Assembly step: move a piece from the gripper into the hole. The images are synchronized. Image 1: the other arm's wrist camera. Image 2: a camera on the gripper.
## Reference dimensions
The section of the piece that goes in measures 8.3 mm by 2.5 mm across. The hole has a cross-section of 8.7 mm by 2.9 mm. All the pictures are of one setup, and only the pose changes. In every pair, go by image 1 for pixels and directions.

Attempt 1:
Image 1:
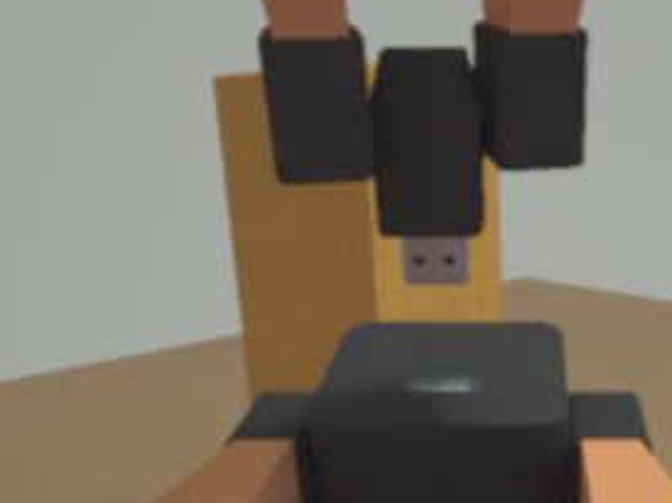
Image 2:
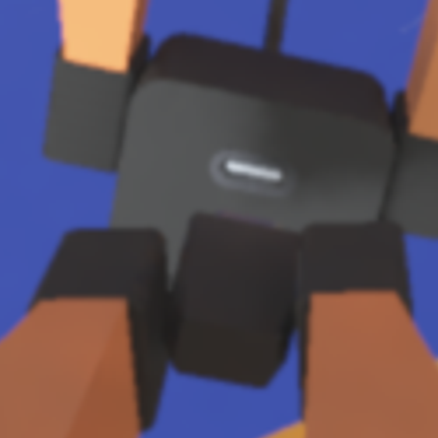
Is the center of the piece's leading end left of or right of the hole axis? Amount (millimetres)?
Left, 0.1 mm
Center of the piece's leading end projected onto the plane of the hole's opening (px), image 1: x=442, y=385

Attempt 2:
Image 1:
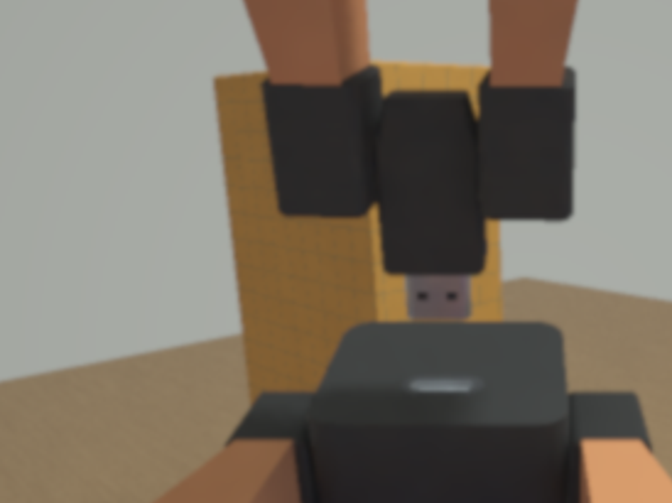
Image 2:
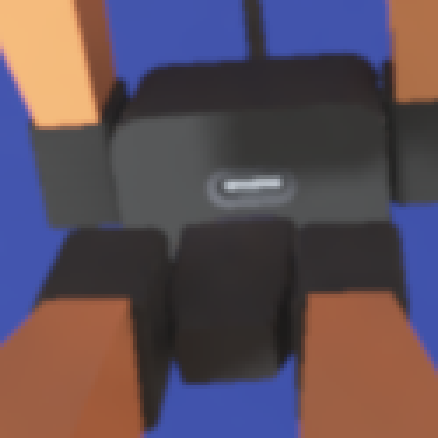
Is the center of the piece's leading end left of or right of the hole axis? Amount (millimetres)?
0.0 mm
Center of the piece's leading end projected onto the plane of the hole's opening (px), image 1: x=443, y=384
